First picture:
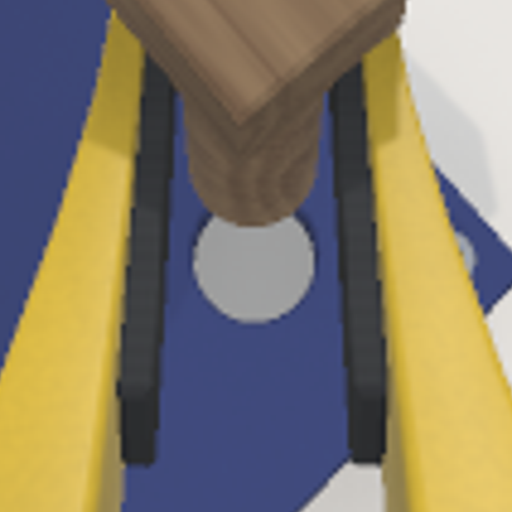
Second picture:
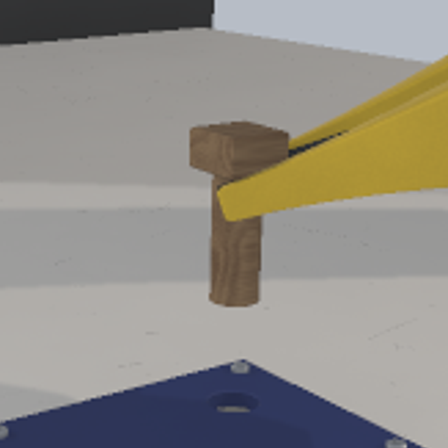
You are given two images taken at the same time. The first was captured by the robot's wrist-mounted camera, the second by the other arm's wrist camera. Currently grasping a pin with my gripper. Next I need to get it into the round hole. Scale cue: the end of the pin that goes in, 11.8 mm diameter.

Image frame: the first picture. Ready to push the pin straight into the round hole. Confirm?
Yes. It's lined up and straight, so push it straight in.
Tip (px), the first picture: (252, 157)
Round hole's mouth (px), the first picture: (254, 251)
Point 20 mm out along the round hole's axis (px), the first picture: (254, 185)
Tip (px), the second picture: (234, 299)
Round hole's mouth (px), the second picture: (233, 400)
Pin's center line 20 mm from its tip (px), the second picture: (236, 215)
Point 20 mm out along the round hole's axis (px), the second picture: (235, 323)
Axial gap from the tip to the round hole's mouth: 26.0 mm
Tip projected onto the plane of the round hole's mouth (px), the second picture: (231, 401)
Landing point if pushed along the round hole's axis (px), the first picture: (252, 247)
